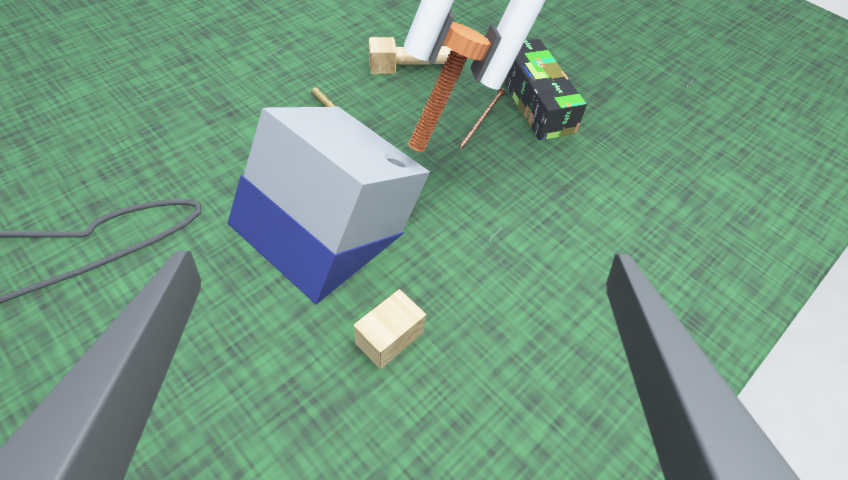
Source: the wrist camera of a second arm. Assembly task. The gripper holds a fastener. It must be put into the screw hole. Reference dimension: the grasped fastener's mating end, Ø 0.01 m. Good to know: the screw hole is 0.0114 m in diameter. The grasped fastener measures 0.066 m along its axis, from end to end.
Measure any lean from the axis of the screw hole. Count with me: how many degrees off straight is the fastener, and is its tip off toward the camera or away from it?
4 degrees, away from the camera.

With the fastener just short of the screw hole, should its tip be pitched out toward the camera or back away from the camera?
Out toward the camera

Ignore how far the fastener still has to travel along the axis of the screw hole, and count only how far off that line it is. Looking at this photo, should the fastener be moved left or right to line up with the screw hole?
It should be moved left.
